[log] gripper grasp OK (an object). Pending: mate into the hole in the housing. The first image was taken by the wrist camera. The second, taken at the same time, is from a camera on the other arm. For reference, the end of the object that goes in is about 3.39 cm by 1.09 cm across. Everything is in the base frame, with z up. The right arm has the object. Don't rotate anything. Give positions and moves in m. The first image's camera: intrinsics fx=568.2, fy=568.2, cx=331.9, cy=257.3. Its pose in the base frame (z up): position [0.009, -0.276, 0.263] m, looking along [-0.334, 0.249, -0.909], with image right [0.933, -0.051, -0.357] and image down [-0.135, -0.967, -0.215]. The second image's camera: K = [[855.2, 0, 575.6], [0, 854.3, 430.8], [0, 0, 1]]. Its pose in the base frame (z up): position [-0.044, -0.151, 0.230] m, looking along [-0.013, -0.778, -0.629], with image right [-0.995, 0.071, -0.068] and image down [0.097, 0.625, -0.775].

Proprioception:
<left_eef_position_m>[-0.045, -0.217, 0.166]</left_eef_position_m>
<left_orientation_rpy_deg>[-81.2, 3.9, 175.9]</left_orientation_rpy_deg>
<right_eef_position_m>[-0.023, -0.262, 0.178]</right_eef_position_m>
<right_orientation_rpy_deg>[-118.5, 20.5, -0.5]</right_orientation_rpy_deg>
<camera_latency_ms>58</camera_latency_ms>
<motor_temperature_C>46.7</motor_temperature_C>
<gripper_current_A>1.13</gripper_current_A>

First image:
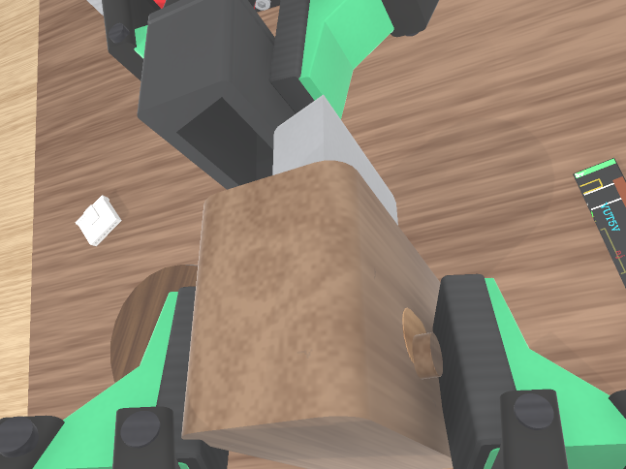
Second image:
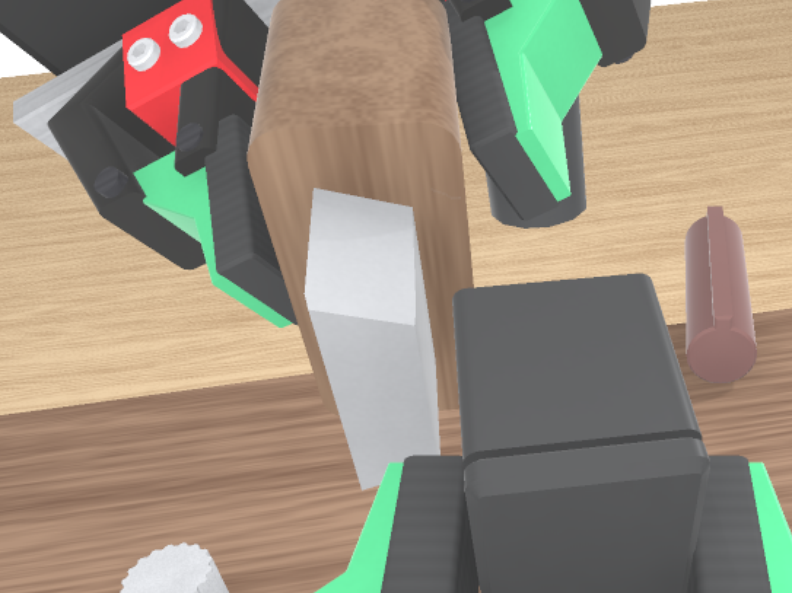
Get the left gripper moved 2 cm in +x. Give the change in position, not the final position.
[0.020, 0.000, 0.000]
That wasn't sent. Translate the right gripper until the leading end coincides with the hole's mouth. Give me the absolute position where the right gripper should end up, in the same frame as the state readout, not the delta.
[-0.043, -0.257, 0.176]
